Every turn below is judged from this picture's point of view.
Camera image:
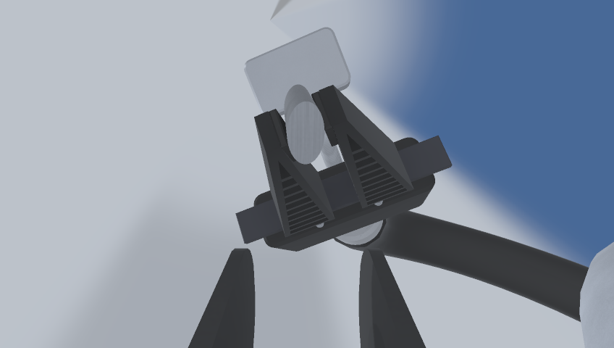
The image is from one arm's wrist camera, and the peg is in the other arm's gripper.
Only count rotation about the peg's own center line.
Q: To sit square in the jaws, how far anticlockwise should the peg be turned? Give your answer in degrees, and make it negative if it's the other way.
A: 22
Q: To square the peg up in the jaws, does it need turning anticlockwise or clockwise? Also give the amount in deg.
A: Anticlockwise, 22°
